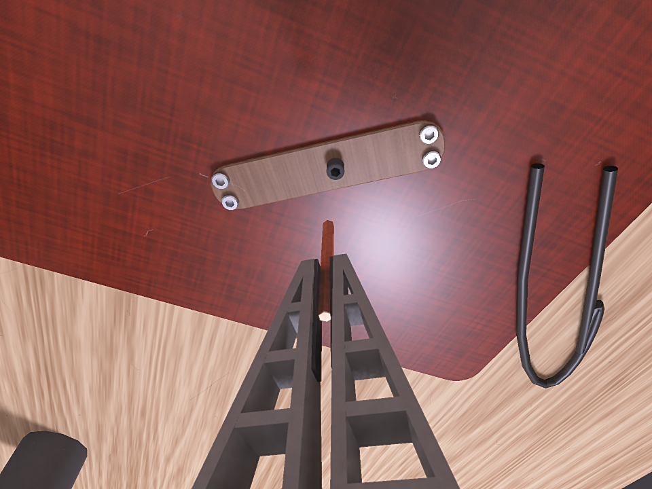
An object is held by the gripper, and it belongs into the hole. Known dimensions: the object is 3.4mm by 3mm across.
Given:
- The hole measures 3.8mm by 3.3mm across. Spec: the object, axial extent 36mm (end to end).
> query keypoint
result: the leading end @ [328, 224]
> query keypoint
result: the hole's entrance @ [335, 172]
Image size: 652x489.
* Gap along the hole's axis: 33 mm
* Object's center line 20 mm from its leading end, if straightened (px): [327, 268]
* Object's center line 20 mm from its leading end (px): [327, 268]
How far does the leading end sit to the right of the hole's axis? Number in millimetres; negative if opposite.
-2
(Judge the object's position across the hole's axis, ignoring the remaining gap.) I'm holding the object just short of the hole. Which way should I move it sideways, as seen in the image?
Right.
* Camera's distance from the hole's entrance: 14.6 cm
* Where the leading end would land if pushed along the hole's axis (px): [330, 173]
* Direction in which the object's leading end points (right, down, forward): [0.02, -0.59, 0.80]
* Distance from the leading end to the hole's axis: 2 mm
